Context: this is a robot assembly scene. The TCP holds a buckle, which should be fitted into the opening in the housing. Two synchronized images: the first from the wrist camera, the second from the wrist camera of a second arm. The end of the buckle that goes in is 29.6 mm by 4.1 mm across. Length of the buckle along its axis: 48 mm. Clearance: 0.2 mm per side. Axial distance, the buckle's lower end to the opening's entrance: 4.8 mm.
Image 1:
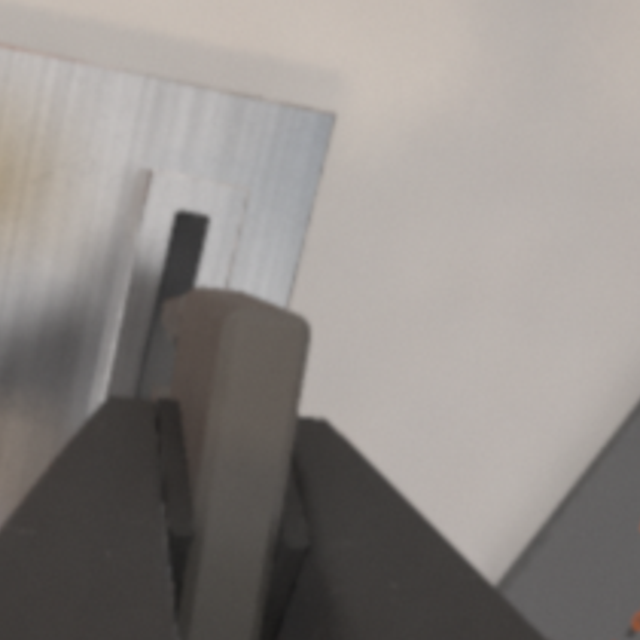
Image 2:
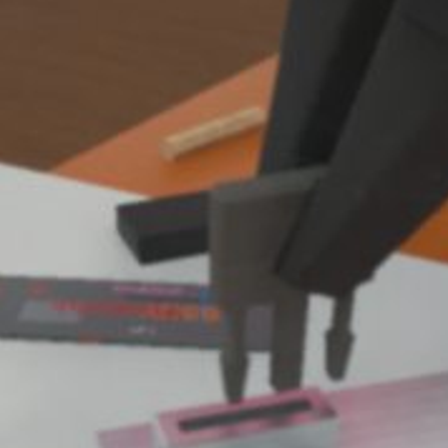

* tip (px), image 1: [165, 408]
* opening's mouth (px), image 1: [166, 331]
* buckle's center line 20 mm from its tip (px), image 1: [189, 443]
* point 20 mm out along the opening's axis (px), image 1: [195, 354]
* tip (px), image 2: [284, 387]
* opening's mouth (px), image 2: [246, 415]
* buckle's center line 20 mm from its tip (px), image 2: [290, 307]
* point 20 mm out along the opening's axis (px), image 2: [248, 335]
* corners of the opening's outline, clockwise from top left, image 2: [175, 420], [308, 397], [315, 409], [180, 433]
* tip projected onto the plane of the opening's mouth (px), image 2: [283, 405]
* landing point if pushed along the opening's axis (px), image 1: [159, 401]

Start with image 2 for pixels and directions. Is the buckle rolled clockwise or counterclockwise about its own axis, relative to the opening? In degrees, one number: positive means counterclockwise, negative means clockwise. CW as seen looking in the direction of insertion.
5

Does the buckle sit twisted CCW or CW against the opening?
It sits twisted 5° CCW.

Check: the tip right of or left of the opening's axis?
right

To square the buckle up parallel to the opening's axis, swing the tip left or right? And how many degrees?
0 deg

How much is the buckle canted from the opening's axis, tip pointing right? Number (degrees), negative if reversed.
0

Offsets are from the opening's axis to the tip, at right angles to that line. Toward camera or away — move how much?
4.1 mm toward the camera.

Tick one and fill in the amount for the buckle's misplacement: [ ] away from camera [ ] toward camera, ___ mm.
Away from camera, 4.1 mm

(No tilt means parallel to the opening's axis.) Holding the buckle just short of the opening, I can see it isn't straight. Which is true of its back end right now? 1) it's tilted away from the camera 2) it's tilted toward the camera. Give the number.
2

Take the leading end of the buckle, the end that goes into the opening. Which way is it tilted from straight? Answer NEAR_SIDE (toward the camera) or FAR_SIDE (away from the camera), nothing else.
FAR_SIDE

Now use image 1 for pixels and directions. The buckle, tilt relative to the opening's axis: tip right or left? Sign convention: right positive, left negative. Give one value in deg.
2

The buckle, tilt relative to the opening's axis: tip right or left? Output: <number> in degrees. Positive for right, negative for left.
2
